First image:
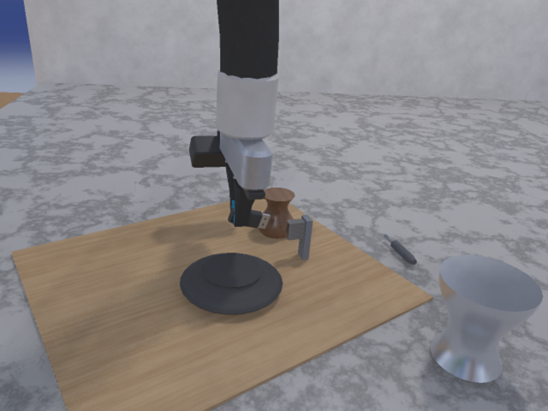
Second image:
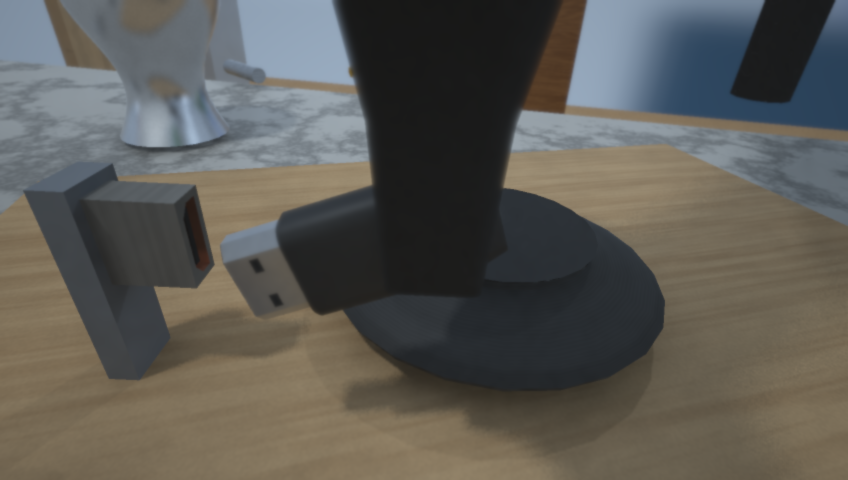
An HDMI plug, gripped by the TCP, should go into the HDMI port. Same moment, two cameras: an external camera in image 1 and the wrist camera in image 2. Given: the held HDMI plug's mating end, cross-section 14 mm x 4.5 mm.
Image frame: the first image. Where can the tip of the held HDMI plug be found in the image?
x=267, y=221
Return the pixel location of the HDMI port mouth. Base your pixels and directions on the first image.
x=287, y=230
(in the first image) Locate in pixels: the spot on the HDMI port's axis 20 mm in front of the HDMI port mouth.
x=266, y=232
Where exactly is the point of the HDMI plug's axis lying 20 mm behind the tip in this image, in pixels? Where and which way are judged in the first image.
x=248, y=218
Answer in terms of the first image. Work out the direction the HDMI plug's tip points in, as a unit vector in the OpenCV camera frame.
[0.84, 0.17, 0.51]
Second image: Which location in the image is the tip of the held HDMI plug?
x=243, y=282
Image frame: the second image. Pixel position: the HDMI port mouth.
x=196, y=237
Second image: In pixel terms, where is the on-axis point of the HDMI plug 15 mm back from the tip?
x=339, y=254
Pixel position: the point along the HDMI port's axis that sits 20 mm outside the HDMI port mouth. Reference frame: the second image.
x=306, y=242
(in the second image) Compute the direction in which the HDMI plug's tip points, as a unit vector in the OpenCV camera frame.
[-0.96, 0.28, 0.07]
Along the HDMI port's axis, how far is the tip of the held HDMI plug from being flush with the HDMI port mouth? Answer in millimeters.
14.8 mm
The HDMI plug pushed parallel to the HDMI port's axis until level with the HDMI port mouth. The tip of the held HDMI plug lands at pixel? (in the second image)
x=142, y=278
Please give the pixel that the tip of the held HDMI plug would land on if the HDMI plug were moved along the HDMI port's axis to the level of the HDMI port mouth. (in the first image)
x=281, y=219
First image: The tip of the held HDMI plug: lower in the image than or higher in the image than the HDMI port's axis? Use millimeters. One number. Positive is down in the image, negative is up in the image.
-10.2
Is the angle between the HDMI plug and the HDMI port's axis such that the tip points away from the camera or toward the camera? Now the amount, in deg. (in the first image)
Away, 14.5°
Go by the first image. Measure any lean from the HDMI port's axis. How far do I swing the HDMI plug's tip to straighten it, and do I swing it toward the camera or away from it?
14.5°, toward the camera
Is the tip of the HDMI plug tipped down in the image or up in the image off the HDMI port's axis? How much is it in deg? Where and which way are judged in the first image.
Down, 13.0°
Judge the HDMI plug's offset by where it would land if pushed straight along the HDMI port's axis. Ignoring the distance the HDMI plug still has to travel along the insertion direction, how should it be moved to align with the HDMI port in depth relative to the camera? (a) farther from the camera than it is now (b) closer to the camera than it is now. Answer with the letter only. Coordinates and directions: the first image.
b
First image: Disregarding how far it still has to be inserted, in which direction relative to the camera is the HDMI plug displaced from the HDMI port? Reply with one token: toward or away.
away
